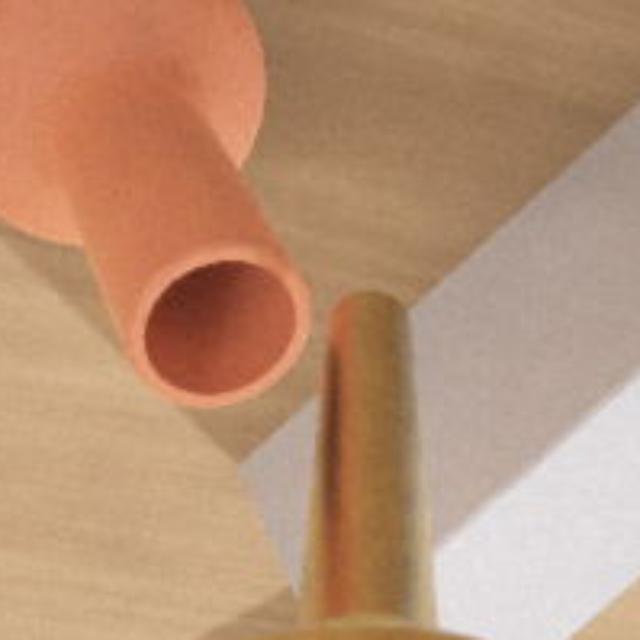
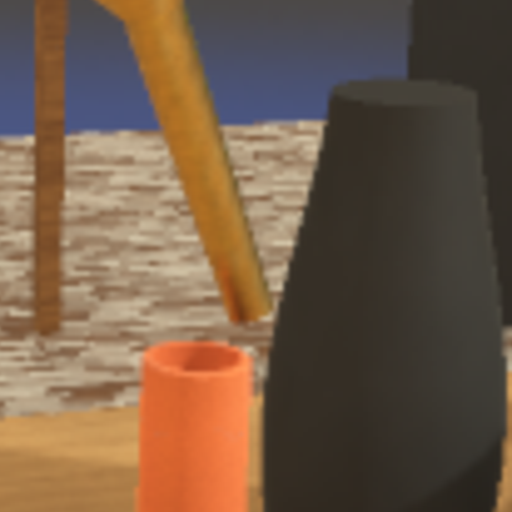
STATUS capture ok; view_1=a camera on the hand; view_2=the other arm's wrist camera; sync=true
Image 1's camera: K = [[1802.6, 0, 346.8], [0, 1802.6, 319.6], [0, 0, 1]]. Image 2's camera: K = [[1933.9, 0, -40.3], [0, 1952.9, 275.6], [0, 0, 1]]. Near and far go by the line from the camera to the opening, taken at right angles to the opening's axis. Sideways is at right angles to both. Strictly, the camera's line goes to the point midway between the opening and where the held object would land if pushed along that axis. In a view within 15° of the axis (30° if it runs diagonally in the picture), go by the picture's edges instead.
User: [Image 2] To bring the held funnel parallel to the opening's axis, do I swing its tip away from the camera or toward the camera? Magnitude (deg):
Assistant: 7.9 deg toward
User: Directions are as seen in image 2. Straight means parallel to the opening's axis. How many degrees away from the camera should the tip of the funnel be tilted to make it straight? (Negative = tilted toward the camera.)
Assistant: -7.9°
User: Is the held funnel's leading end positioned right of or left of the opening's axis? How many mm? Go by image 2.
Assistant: 8 mm right
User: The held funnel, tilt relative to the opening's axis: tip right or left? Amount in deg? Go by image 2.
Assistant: 18.9 deg right
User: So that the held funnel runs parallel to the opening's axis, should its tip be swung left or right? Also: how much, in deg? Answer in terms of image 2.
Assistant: 18.9 deg left
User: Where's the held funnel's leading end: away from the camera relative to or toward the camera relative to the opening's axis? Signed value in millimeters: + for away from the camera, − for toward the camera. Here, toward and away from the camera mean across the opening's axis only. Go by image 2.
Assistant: +8
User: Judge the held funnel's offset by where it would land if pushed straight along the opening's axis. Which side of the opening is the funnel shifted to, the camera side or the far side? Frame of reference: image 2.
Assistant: The far side, 8 mm.
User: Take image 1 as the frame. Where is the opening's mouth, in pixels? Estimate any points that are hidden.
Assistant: [221, 329]
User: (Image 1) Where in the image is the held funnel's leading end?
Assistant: [369, 329]
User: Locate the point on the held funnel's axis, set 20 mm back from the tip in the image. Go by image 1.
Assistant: [368, 445]
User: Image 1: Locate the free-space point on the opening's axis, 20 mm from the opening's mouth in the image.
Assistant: [290, 468]
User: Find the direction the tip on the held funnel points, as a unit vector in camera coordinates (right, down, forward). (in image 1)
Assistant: [0.01, -0.41, 0.91]
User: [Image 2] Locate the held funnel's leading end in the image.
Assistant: [251, 312]
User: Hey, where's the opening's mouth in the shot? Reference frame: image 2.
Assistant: [196, 356]
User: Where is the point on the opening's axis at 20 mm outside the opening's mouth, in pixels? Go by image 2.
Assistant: [201, 222]
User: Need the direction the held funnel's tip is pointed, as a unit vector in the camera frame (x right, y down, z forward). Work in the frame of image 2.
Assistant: [0.34, 0.88, 0.34]
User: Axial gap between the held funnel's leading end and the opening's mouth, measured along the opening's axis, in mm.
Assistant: 4 mm
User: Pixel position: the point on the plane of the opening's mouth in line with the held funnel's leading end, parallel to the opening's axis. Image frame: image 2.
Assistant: [250, 341]
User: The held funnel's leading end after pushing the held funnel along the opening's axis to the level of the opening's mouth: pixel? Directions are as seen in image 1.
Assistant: [352, 302]
